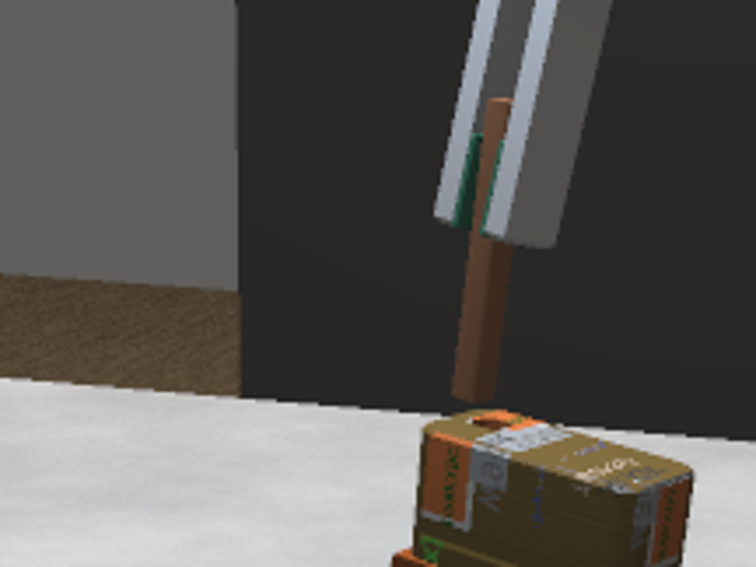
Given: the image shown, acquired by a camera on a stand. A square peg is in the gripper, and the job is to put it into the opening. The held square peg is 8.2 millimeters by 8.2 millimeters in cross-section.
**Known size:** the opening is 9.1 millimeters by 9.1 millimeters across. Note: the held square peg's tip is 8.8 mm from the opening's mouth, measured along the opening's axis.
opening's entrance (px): (491, 423)
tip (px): (472, 397)
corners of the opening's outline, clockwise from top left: (466, 422), (487, 416), (516, 425), (495, 431)
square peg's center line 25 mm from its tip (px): (485, 295)
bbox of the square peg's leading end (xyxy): [449, 392, 496, 402]
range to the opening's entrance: 47.5 cm
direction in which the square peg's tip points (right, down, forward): [-0.11, 0.92, 0.38]
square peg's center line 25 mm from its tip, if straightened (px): (482, 295)
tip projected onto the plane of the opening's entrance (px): (469, 432)
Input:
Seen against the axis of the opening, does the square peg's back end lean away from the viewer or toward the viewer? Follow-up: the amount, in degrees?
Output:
away, 2.1°
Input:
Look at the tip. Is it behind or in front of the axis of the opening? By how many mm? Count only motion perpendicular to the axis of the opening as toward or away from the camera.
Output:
Hard to tell from this view: probably between 19.0 mm in front and 5.0 mm in front. I'd look again from closer, or from another side.
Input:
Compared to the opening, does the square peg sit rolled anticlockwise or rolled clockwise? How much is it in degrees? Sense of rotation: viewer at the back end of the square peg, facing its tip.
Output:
Can't tell exactly from this view: somewhere between 45.0° clockwise and 4.0° anticlockwise. I'd look again from closer, or from another side.
